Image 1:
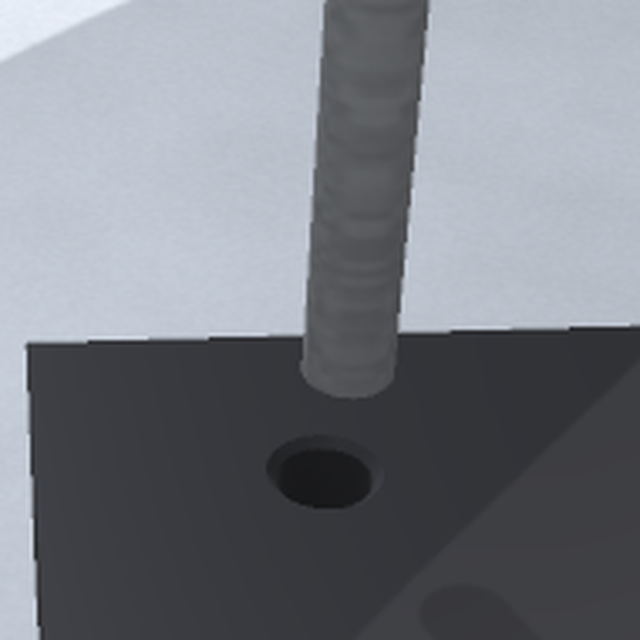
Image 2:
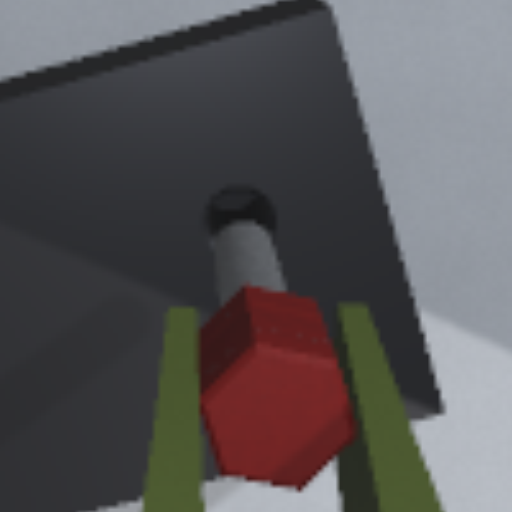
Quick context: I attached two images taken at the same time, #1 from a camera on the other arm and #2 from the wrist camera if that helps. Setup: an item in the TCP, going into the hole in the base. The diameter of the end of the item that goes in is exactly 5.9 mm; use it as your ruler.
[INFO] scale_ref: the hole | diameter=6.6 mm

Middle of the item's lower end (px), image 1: (348, 370)
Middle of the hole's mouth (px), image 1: (324, 471)
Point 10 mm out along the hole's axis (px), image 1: (333, 348)
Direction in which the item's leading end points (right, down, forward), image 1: [-0.06, 0.72, 0.69]
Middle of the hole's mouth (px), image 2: (239, 222)
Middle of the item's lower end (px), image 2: (243, 250)
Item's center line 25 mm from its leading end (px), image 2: (257, 319)
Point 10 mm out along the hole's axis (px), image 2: (243, 244)
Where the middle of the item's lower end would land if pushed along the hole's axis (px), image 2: (239, 231)
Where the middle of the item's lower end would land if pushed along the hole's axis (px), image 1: (340, 473)
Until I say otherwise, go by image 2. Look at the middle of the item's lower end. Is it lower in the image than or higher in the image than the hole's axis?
Lower
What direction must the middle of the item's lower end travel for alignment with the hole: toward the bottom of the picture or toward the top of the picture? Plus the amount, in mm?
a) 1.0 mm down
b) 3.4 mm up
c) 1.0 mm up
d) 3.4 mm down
c
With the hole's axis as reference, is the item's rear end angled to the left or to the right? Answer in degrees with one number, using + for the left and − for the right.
0.0
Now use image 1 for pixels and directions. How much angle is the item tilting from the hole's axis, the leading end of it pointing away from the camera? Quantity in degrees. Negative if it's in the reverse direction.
0.0
